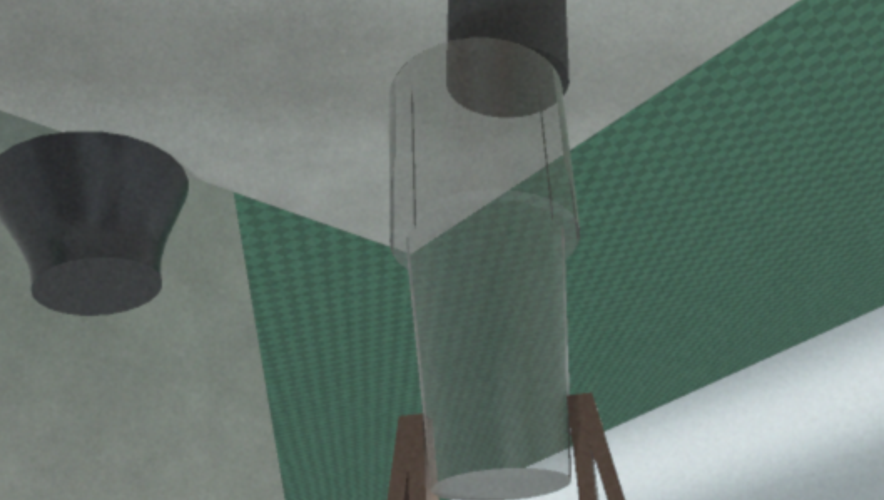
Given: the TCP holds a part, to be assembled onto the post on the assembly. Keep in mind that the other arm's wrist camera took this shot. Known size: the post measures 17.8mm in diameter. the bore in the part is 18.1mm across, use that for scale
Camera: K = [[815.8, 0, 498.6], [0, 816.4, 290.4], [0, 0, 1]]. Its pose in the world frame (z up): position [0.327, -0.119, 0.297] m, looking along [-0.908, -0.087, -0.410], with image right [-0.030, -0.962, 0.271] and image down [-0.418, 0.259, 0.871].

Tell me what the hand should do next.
Tilt the part's back end 4 degrees to the left and 6 degrees further from the camera, pivoting on its leading end. Move the part 4.5 mm to the right and 1.4 mm further from the camera. Then guide it straight on.
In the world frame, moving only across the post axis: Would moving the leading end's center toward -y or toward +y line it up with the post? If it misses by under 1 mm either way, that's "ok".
-y
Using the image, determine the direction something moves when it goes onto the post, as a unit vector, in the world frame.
[0.07, -0.27, -0.96]
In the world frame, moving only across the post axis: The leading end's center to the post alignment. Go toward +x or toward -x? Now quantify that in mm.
-x, 1.6 mm
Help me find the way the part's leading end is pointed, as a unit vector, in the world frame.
[-0.03, -0.21, -0.98]
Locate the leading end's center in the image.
(475, 98)
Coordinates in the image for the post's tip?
(507, 83)
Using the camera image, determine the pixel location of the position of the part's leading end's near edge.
(473, 36)
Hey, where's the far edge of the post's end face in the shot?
(506, 117)
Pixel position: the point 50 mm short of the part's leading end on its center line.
(499, 447)
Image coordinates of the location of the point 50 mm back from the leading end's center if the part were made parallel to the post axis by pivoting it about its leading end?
(473, 457)
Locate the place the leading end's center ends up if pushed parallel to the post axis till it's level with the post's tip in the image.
(475, 77)
